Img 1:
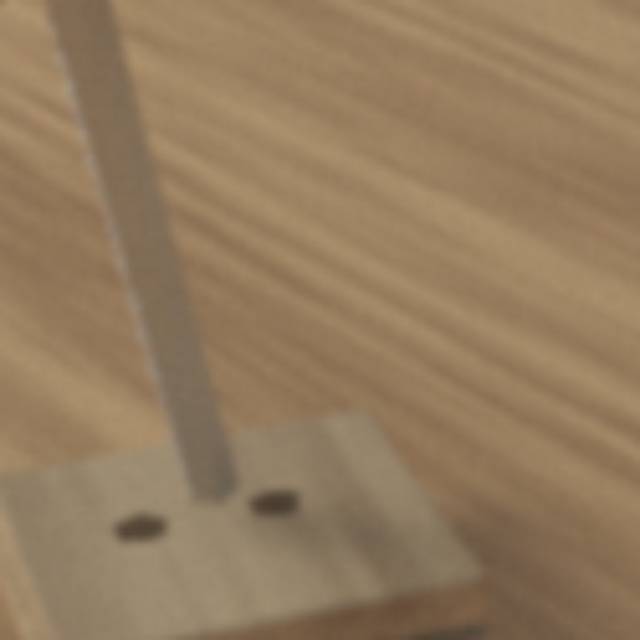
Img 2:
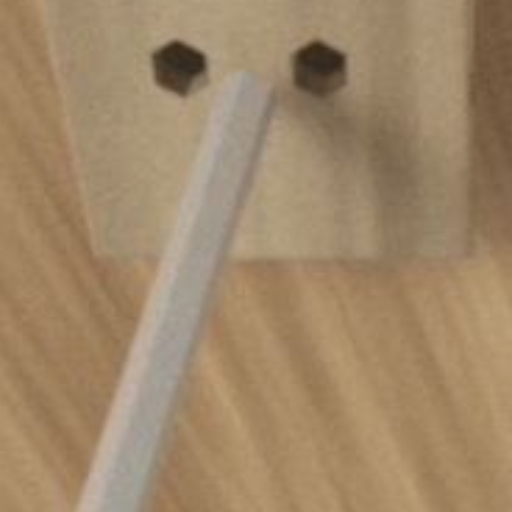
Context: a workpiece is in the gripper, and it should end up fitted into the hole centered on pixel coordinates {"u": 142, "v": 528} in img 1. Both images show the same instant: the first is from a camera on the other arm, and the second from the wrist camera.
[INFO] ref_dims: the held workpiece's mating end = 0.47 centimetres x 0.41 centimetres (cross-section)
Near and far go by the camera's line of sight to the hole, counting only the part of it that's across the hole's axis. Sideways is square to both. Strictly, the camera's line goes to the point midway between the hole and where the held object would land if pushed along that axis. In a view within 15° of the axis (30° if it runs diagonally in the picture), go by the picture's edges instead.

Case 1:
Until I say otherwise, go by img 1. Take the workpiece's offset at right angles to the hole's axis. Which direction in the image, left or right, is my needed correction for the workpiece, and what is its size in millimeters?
Left, 6.1 mm

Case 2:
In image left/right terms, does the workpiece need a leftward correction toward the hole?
Yes

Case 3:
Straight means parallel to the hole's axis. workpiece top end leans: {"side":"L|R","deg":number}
{"side":"L","deg":6}

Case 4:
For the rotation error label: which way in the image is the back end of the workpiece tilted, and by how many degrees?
Left, 6°

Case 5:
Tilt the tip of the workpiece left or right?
Left

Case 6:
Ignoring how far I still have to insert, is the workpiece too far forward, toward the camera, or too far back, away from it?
It's too far back.

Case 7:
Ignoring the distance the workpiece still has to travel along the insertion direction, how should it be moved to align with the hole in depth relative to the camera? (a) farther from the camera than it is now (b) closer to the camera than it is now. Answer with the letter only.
b

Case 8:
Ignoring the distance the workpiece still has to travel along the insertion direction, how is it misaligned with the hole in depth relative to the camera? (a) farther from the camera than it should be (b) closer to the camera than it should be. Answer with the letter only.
a

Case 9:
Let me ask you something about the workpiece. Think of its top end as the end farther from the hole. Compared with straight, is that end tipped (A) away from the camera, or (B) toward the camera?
B
